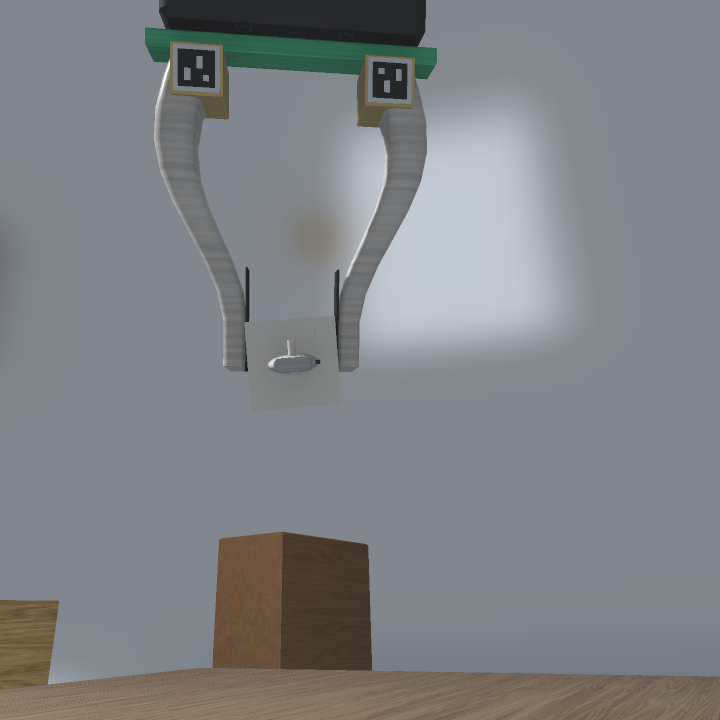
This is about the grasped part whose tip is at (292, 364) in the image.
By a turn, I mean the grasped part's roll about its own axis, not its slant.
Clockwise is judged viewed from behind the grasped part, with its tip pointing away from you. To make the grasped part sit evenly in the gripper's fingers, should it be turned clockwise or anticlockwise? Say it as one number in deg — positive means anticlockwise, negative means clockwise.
5
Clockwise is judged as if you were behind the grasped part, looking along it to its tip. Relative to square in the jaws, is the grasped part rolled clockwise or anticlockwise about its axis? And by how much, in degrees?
5 degrees clockwise
